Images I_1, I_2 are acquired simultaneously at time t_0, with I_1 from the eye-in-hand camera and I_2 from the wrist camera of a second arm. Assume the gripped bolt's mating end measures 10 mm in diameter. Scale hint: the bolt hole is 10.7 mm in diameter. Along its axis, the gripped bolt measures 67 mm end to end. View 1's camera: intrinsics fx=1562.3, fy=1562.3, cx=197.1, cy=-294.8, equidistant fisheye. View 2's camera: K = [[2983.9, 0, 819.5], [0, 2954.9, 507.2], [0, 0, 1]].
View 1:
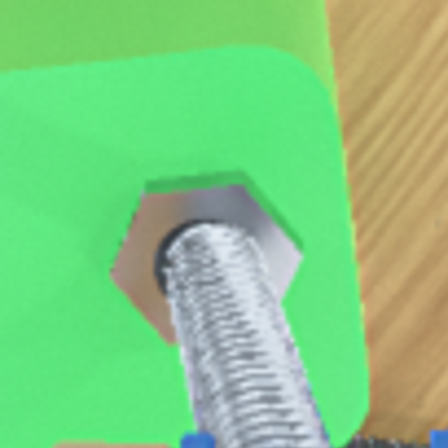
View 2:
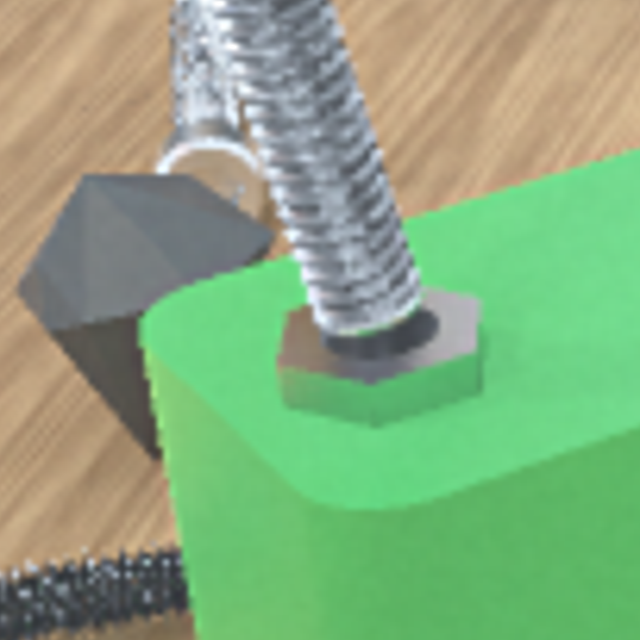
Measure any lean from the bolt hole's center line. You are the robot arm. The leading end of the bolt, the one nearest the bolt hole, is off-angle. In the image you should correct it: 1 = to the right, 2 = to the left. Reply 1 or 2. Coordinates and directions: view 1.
1
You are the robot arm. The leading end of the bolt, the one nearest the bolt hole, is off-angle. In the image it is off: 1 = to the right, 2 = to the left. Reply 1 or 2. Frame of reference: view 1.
2
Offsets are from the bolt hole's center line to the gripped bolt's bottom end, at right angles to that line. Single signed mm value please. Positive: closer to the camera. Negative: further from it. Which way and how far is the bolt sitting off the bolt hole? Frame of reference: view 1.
2
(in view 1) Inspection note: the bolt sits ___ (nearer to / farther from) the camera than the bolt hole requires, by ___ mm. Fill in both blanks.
Nearer to, 2 mm
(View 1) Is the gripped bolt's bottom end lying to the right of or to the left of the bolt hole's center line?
Right
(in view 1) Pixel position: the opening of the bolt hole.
(205, 267)
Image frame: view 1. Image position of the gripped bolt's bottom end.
(213, 266)
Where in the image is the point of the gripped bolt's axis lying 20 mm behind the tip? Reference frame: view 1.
(238, 353)
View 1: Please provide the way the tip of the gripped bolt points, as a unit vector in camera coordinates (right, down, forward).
[-0.10, -0.05, 0.99]
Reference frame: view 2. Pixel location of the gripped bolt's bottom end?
(370, 307)
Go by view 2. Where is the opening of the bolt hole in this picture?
(380, 330)
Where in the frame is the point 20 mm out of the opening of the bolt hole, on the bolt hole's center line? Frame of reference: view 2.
(351, 123)
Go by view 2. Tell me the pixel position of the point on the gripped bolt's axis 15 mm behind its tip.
(322, 159)
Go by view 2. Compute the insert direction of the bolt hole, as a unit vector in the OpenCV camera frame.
[0.04, 0.85, 0.53]
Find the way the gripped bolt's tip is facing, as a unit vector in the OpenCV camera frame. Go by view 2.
[0.18, 0.80, 0.57]
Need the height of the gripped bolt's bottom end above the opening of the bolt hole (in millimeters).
3
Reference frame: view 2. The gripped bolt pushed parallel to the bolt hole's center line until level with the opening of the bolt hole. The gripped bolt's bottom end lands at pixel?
(374, 340)
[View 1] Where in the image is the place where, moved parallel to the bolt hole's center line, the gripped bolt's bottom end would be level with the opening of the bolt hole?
(214, 253)
